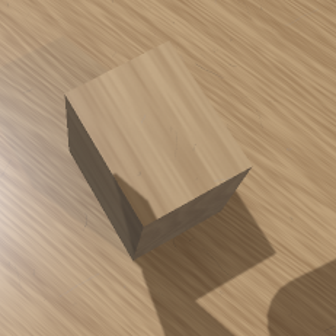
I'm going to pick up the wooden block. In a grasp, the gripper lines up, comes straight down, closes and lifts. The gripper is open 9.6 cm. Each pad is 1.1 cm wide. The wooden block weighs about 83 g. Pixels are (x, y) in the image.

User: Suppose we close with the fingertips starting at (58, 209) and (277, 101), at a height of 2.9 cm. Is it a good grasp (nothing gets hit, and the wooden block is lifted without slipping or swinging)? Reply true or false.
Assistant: true
